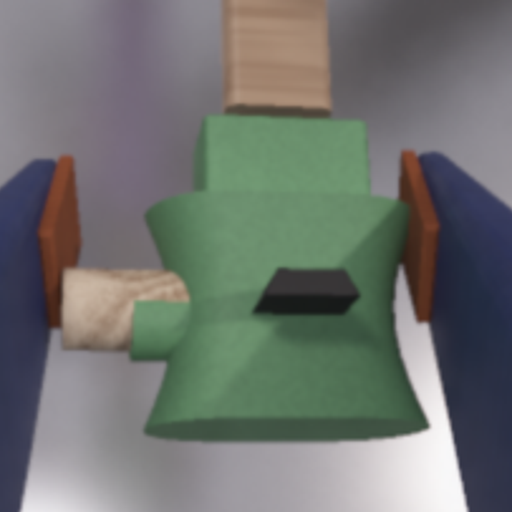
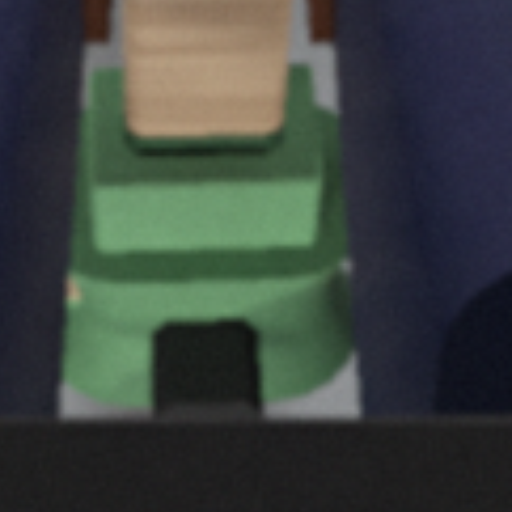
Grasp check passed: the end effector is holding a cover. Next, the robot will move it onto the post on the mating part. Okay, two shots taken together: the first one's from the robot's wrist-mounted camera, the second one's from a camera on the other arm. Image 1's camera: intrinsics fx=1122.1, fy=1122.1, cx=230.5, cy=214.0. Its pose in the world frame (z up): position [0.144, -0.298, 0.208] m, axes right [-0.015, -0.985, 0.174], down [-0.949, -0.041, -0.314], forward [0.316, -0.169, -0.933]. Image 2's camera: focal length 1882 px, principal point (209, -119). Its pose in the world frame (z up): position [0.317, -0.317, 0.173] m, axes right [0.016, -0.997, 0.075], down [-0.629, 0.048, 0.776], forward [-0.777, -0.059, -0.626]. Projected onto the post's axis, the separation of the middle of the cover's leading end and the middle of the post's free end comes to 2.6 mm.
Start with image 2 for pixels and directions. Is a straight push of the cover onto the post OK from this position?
Yes. It's lined up and straight, so guide it straight on.
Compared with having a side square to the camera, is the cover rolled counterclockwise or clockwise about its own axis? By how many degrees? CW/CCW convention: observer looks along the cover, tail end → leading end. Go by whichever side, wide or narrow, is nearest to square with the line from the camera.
clockwise, 3.0°
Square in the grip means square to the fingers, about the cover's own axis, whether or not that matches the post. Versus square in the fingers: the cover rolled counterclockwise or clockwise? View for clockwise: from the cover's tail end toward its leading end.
clockwise
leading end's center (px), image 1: (277, 136)
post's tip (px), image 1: (276, 115)
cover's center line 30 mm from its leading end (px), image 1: (287, 408)
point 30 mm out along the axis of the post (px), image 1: (284, 383)
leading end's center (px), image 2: (203, 123)
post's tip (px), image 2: (204, 103)
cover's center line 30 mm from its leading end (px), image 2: (200, 302)
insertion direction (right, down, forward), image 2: [0.02, -0.63, -0.77]
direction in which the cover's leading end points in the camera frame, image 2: [0.01, -0.64, -0.77]
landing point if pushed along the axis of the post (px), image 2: (204, 105)
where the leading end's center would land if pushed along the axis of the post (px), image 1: (276, 115)
